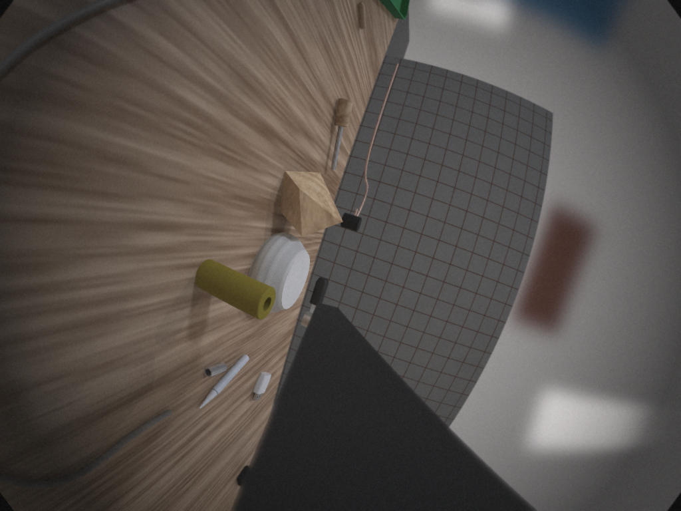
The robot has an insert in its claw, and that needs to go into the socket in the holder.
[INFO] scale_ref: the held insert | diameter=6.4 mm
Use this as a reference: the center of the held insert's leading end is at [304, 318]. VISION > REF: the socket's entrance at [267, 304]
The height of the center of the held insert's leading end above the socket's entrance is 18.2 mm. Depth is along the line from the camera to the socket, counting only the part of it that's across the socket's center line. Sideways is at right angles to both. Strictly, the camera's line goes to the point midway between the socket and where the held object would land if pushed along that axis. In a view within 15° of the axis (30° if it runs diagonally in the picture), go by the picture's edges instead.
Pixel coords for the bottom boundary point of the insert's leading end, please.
[301, 324]
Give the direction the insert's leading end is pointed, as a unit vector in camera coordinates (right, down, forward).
[-0.90, -0.39, 0.19]
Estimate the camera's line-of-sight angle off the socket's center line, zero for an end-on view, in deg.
68°
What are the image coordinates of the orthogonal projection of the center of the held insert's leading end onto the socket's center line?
[303, 320]
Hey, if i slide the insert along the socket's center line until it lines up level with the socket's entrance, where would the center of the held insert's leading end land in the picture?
[268, 301]
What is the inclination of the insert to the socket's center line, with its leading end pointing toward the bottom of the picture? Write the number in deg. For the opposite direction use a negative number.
-4
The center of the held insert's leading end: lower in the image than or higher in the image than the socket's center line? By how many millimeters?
higher, 1.0 mm
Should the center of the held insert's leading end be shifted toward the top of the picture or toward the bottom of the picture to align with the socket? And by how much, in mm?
down, 1.0 mm
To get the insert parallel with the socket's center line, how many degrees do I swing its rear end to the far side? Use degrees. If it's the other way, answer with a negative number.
-1
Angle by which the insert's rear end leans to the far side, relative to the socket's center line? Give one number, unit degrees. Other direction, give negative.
1
